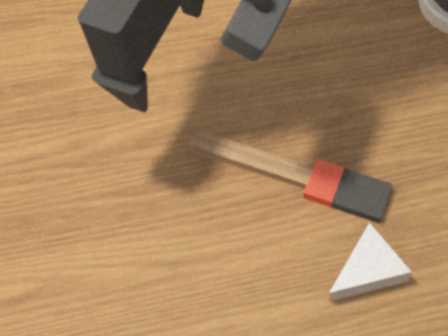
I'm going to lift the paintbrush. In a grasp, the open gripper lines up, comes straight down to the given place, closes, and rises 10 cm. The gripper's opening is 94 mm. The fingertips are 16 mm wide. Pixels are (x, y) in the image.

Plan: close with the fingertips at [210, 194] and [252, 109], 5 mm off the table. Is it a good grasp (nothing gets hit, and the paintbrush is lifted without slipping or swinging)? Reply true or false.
true
